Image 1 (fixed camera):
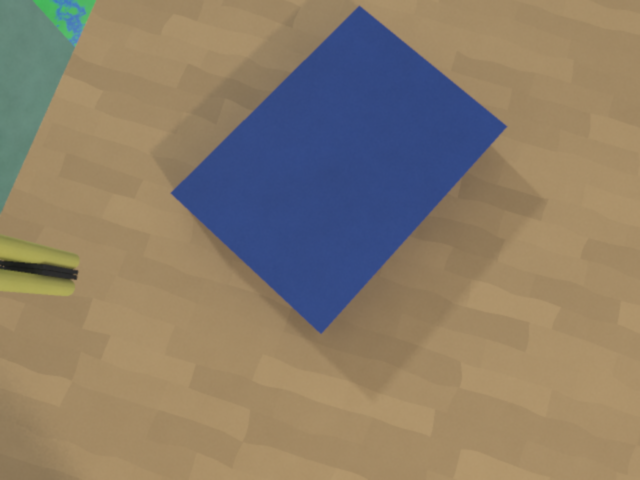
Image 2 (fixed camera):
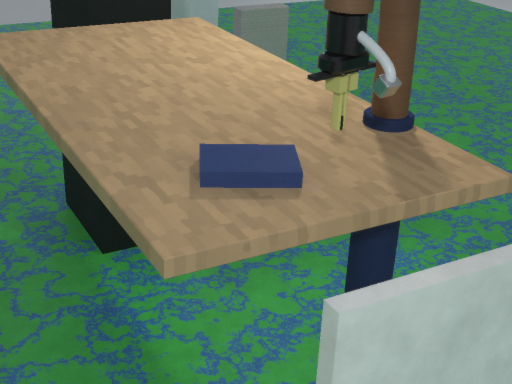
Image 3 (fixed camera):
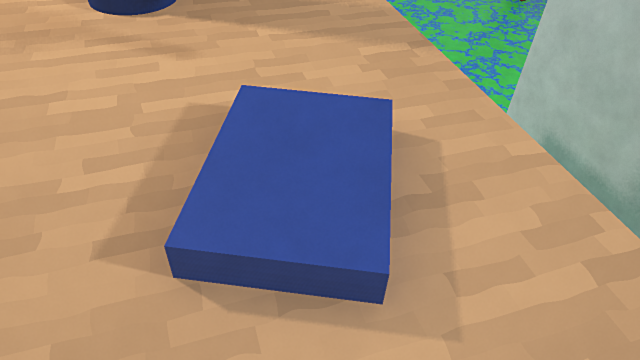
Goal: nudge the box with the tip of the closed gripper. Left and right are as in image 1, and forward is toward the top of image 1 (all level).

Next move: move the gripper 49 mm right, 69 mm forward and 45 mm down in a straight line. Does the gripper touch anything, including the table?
No
